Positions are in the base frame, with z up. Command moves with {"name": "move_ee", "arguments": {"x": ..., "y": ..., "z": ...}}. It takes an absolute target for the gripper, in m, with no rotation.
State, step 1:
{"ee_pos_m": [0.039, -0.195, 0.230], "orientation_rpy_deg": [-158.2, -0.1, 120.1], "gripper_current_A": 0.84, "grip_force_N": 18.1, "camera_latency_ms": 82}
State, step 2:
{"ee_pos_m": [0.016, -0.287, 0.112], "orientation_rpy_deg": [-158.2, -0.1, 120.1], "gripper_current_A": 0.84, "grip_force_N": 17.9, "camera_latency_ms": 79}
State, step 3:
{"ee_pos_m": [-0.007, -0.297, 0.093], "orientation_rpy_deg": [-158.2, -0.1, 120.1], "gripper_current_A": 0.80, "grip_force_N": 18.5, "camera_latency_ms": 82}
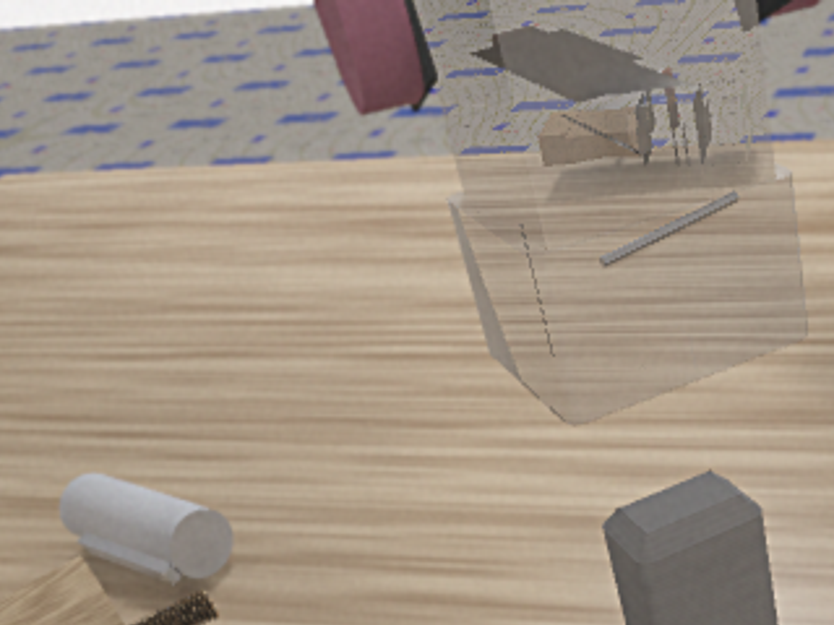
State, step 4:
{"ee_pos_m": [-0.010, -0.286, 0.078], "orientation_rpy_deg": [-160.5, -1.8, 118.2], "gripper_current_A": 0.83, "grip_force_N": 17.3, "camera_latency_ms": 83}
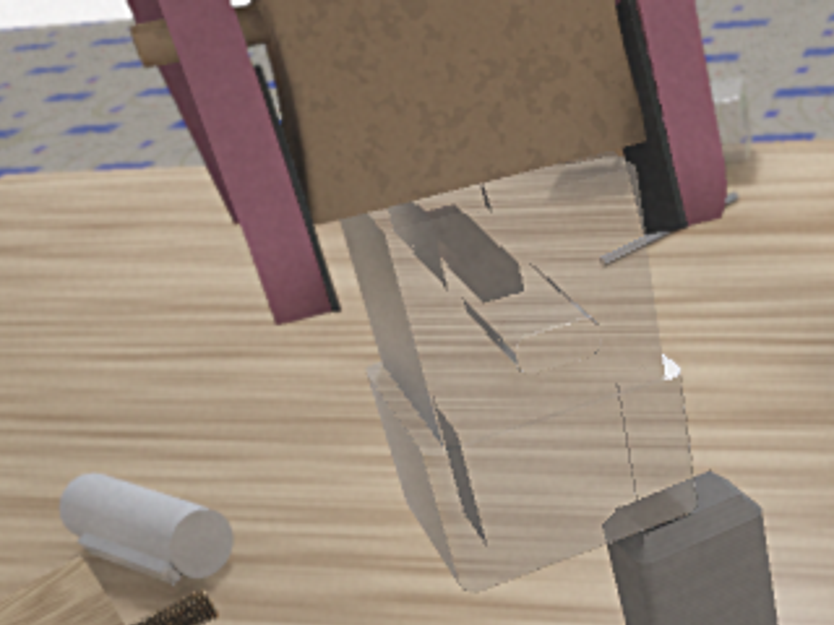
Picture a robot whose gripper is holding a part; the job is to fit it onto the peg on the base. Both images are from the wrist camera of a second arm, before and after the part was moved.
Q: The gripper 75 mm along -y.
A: {"name": "move_ee", "arguments": {"x": -0.010, "y": -0.361, "z": 0.078}}
